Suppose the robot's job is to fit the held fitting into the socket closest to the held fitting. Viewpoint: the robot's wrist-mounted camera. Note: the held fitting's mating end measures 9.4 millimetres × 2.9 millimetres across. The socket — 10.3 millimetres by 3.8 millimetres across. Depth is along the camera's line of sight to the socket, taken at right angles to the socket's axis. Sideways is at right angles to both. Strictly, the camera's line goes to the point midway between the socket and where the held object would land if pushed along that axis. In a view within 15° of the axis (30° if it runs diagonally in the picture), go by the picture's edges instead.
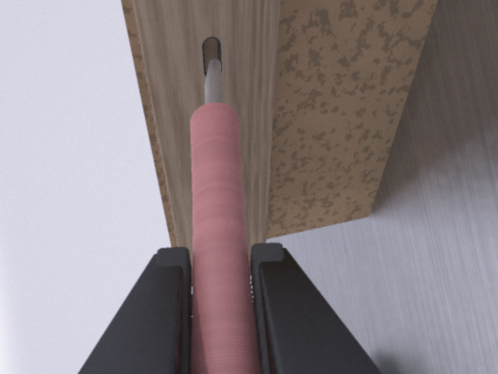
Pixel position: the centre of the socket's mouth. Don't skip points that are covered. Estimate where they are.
(212, 59)

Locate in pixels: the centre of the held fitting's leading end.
(212, 74)

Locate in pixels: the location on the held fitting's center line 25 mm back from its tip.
(215, 144)

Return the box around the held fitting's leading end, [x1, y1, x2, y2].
[204, 58, 220, 88]

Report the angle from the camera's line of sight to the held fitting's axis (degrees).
35.7

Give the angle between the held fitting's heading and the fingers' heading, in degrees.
0.0

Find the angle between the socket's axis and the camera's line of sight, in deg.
27.2

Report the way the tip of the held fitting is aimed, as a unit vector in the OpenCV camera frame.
[-0.05, -0.81, 0.59]

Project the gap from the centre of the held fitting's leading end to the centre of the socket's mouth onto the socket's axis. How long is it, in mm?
4 mm

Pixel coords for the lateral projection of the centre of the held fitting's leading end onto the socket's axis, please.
(215, 65)

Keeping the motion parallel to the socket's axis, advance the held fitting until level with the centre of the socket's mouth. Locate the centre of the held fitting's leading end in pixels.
(209, 67)

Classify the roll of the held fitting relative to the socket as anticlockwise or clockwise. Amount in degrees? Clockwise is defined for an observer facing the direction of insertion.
12.4° clockwise

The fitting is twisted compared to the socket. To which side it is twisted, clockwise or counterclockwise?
Clockwise

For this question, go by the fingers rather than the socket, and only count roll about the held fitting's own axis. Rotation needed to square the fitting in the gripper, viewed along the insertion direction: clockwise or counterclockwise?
Counterclockwise

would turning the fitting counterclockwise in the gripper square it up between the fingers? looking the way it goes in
yes

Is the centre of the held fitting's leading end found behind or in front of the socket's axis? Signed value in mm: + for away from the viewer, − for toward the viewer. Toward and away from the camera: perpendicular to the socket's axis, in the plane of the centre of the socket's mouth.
+2

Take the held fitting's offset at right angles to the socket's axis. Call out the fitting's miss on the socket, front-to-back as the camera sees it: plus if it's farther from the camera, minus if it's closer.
+2 mm

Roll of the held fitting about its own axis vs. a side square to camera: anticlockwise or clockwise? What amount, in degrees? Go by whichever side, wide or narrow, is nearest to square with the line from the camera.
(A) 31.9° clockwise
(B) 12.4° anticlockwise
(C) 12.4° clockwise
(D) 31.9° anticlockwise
C

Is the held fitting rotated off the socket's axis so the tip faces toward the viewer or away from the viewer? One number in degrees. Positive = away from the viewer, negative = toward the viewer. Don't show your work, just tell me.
-4.0

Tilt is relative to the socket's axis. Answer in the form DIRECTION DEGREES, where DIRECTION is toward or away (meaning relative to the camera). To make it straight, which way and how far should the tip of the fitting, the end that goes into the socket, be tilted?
away 4.0

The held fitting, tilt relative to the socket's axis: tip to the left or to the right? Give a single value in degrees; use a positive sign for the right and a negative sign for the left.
+14.0

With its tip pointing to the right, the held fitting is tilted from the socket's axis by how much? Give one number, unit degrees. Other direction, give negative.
+14.0
